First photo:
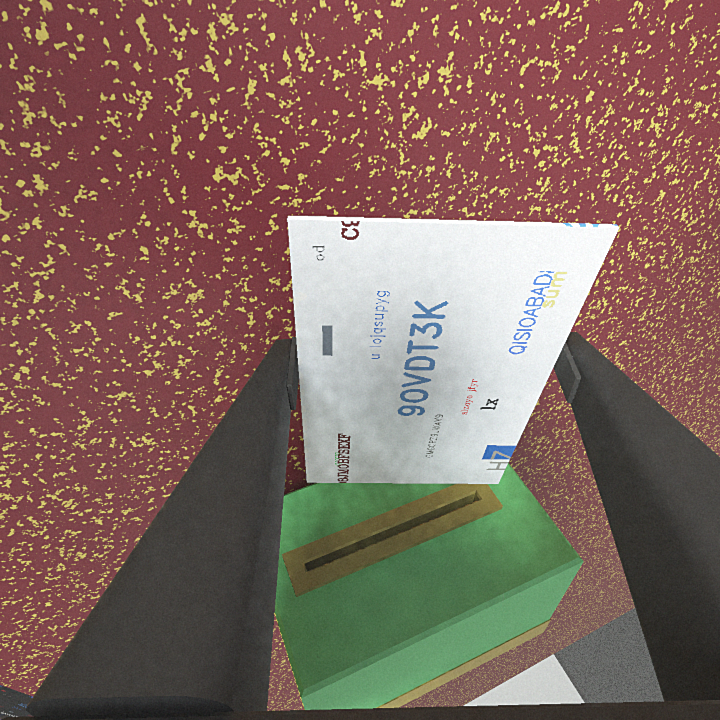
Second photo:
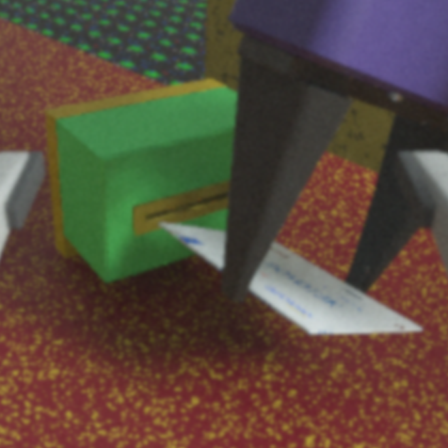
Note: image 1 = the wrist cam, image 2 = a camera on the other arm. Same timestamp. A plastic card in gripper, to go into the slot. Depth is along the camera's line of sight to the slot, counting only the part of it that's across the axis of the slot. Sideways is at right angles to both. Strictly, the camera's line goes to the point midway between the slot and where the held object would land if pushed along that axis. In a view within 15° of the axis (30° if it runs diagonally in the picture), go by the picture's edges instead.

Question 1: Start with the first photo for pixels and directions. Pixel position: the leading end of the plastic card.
(403, 482)

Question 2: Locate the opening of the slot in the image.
(395, 529)

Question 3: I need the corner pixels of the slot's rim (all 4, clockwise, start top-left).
(304, 562), (475, 492), (479, 498), (307, 570)

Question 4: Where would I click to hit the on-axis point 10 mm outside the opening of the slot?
(396, 511)

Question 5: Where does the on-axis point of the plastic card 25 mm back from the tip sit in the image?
(413, 432)

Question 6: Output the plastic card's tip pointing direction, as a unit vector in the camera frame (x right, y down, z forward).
[-0.04, 0.66, 0.75]

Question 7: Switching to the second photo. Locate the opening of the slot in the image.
(206, 201)

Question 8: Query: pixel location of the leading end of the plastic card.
(216, 231)

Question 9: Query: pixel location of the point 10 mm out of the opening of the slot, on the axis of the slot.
(220, 212)

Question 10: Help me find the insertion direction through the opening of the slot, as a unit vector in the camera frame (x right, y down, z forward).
[-0.56, -0.33, 0.76]

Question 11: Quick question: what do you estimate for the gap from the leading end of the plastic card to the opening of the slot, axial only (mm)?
14.1

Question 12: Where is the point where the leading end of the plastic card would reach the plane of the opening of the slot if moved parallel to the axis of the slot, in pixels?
(196, 216)

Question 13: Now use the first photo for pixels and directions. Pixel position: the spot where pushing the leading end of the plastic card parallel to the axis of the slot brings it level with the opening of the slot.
(401, 508)

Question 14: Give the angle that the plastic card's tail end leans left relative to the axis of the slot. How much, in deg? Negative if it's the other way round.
-4

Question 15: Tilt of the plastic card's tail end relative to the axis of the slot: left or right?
Right

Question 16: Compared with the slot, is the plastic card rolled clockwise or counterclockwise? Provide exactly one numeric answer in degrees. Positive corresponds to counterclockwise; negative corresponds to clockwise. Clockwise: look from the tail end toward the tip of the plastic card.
-23

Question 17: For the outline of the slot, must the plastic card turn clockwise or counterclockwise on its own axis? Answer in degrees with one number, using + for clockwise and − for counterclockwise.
-23

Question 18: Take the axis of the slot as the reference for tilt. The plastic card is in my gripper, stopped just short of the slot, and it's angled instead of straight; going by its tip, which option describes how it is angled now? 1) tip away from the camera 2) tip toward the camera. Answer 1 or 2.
1

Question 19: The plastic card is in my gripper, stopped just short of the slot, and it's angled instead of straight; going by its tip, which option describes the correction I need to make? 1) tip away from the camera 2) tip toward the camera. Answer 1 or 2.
2

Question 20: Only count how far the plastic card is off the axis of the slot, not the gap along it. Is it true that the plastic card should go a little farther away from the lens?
No

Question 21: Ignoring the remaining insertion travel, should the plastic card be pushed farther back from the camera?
No.

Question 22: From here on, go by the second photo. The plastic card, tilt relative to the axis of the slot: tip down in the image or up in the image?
Down

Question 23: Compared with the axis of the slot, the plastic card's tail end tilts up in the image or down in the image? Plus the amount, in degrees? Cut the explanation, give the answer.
3 degrees up
